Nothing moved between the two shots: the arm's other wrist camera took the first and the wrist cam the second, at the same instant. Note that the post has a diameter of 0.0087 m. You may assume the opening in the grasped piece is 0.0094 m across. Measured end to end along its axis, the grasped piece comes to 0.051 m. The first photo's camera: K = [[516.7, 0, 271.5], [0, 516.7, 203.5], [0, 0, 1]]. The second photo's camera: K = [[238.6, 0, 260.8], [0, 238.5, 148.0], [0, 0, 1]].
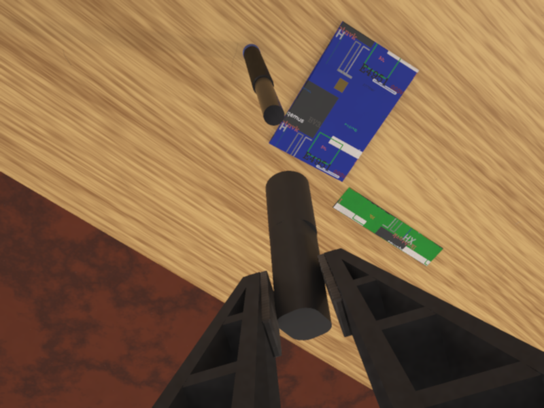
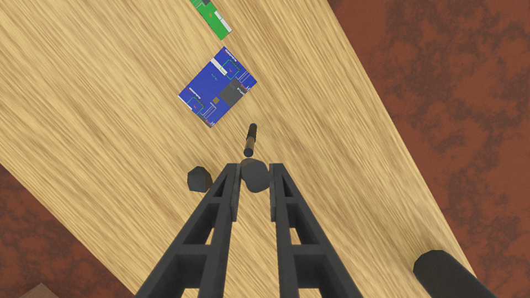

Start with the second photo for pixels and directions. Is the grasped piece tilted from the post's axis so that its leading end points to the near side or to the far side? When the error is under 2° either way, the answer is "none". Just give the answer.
far side

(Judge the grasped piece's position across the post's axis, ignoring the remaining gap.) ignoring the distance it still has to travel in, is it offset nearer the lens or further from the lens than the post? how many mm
nearer the lens, 5.8 mm

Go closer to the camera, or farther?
Farther.

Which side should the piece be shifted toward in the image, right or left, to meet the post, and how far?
Left, 2.4 mm

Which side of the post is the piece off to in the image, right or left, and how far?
Right, 2.4 mm
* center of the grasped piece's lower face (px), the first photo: [287, 186]
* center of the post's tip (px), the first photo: [273, 115]
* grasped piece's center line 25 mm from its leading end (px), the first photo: [294, 246]
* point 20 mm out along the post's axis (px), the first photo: [279, 131]
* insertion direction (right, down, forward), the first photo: [-0.10, -0.45, 0.89]
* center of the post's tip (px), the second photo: [248, 152]
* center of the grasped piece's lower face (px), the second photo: [249, 168]
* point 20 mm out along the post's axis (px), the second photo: [247, 159]
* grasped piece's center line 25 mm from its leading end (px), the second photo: [252, 171]
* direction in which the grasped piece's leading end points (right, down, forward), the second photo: [-0.12, 0.01, 0.99]
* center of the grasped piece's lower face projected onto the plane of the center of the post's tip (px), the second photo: [252, 146]
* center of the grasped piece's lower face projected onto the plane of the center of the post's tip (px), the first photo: [269, 129]
